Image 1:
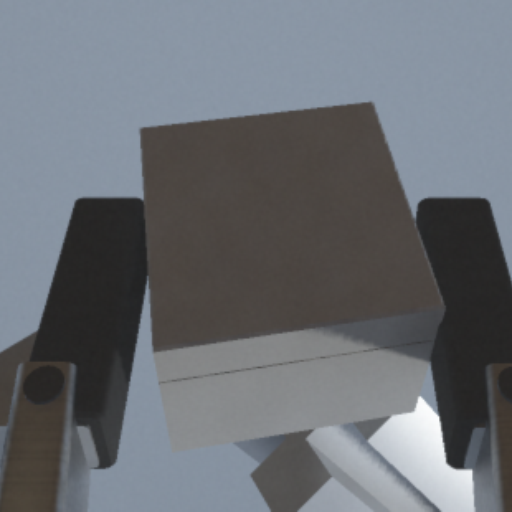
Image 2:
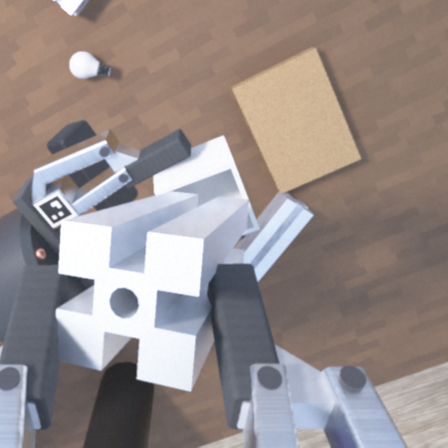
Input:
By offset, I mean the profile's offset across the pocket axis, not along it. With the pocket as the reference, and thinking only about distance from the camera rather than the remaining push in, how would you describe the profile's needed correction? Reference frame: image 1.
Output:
Further from the camera

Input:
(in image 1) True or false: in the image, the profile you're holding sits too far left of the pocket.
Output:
False

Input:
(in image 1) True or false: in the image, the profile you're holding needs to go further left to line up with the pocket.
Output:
True

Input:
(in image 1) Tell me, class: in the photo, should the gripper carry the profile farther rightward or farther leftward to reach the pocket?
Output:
It should carry it farther leftward.

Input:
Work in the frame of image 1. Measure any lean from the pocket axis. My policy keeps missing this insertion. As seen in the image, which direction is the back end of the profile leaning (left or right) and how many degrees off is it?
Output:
Right, 30 degrees
